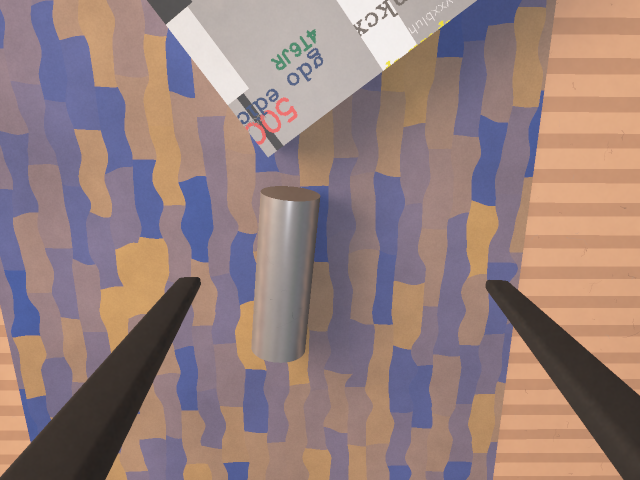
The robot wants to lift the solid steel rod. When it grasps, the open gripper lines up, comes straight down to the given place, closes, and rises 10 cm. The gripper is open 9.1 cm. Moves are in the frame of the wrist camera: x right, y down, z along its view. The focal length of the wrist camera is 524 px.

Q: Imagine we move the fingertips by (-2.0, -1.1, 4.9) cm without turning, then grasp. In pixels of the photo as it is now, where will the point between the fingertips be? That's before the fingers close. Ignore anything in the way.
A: (288, 247)

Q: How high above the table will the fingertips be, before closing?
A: 3.0 cm

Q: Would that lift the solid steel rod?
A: No

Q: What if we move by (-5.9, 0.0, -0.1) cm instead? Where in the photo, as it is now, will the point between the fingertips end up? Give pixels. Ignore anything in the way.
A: (158, 283)
